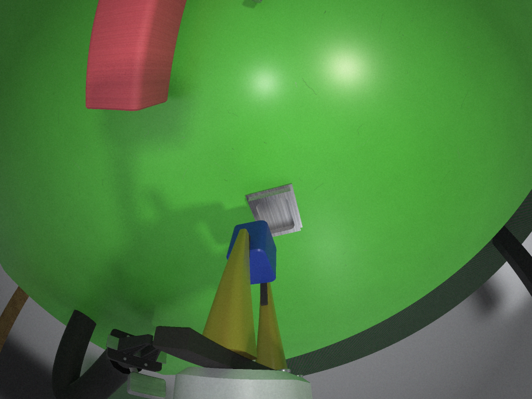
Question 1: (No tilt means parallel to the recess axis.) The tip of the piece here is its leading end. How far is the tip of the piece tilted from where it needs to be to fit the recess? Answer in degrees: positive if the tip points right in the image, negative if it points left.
+3°

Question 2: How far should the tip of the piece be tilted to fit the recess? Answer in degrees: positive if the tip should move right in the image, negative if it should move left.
-3°

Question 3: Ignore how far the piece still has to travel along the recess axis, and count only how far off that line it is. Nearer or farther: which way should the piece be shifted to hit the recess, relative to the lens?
Nearer

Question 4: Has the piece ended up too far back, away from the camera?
Yes

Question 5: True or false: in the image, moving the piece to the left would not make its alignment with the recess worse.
False

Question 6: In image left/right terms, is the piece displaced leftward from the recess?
Yes

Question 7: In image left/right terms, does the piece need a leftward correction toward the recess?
No
